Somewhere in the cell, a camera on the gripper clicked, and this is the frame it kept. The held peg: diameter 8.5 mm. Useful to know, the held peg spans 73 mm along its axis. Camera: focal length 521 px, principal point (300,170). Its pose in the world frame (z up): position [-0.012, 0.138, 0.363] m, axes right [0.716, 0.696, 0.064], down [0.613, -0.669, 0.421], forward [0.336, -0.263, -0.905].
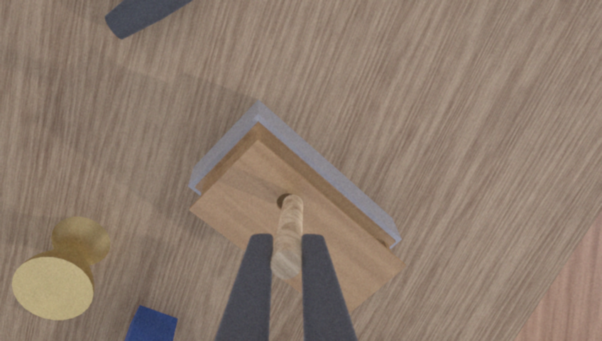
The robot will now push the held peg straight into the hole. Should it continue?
No. Swing the held peg's tail end 3° right and 16° farther from the camera, pivoting on its tip. Move the held peg 2.4 mm left and 0.7 mm farther from the camera. Then guide it straight in.
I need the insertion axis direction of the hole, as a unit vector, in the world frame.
[0.00, 0.00, -1.00]
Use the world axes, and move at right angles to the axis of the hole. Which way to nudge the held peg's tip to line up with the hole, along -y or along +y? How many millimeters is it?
2.2 mm -y
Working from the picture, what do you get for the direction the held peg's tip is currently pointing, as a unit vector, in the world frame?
[0.24, -0.14, -0.96]
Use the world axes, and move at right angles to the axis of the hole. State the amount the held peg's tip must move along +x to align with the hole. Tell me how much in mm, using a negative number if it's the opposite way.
-1.0
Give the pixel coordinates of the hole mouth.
(287,202)
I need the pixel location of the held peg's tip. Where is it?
(292,204)
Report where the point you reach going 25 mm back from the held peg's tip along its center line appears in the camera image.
(291,220)
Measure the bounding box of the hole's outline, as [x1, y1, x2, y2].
[276, 193, 297, 211]
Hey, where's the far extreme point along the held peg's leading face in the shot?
(293,214)
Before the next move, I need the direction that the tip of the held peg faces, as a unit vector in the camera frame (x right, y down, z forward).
[0.01, -0.16, 0.99]
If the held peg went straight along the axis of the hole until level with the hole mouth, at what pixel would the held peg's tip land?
(292,200)
